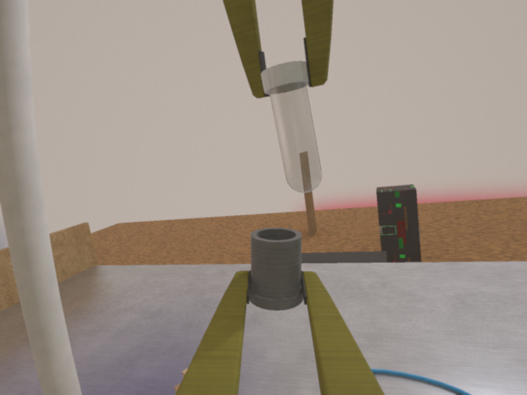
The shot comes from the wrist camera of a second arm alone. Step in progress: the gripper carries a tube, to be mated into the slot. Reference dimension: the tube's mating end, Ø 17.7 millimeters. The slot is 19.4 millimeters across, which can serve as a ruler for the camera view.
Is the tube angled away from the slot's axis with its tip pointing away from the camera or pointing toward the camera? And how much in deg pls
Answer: Toward, 1 degree
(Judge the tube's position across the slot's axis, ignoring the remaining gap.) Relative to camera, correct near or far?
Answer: Near
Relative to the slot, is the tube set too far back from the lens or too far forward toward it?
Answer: Too far back from the lens, 5.6 mm.
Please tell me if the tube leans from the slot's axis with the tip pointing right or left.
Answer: Right
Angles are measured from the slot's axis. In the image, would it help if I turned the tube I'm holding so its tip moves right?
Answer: No
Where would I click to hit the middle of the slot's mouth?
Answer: (276, 234)
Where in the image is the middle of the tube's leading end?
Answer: (306, 192)
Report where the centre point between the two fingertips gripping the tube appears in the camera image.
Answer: (288, 91)
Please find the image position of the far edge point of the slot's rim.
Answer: (277, 228)
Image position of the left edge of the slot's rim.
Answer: (256, 233)
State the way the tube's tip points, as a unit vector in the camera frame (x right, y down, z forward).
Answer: [0.20, 0.97, 0.12]
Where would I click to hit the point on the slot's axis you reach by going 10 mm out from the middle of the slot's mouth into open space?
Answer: (276, 214)
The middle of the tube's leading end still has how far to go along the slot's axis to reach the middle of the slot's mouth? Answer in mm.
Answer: 20.0 mm
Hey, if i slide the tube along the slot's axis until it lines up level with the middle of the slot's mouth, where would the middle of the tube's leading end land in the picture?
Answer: (306, 231)
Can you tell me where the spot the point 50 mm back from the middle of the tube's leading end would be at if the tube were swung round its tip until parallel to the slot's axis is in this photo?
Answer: (309, 85)
